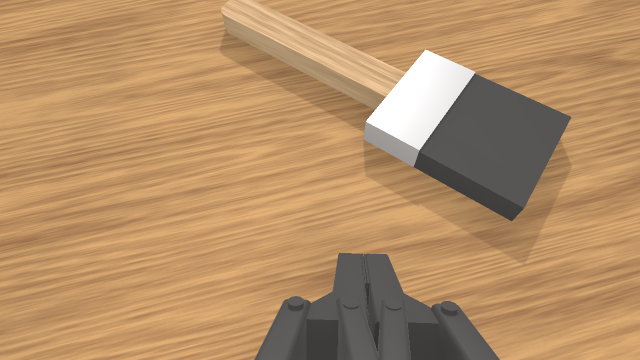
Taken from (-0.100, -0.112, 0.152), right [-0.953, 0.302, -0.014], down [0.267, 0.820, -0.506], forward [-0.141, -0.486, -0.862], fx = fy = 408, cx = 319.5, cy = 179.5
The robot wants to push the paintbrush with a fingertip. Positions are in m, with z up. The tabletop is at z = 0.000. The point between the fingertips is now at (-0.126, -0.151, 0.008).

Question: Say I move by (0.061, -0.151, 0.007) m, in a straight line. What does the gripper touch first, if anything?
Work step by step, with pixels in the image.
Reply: Path of the gripper's tip: (362, 273) to (144, 26)
Height above the table: 0.008 m to 0.015 m
Nothing is in the way.
Answer: Nothing
